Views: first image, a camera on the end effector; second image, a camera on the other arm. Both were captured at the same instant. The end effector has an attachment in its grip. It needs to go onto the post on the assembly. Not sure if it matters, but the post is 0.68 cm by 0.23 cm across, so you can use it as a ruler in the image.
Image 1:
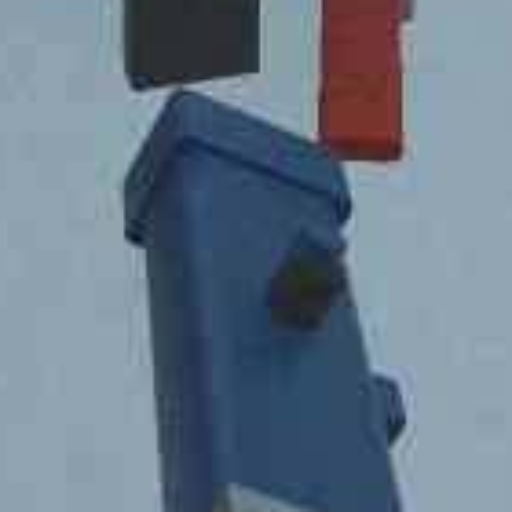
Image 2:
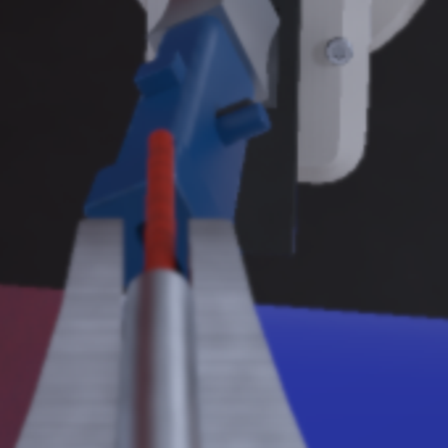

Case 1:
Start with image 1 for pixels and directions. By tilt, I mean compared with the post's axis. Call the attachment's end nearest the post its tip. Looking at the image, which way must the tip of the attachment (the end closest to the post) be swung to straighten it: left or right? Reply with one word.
right
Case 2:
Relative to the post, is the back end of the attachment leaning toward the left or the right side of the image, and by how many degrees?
Toward the right side, 7 degrees
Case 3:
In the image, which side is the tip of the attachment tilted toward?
Left
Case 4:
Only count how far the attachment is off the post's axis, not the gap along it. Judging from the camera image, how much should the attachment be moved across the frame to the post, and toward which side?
10.0 mm toward the right
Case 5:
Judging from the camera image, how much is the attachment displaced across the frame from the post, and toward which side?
10.0 mm toward the left
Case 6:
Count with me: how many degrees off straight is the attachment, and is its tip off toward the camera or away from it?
7 degrees, away from the camera.
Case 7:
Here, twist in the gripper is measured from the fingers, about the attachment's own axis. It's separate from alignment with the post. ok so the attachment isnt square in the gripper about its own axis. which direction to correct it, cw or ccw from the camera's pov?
ccw
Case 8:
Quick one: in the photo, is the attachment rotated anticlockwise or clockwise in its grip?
It's rotated clockwise in its grip.
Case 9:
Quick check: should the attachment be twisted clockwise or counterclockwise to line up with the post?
counterclockwise
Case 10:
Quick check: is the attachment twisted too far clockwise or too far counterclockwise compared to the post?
clockwise
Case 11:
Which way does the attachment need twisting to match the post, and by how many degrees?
Counterclockwise, 27°
